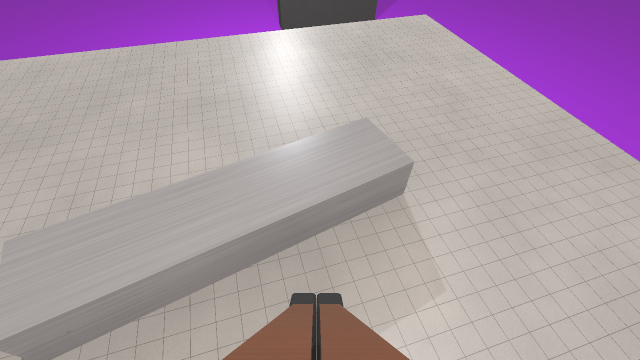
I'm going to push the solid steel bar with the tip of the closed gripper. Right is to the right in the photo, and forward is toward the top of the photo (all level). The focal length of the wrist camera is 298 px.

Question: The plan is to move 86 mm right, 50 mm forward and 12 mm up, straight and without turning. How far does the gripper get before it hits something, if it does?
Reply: All the way
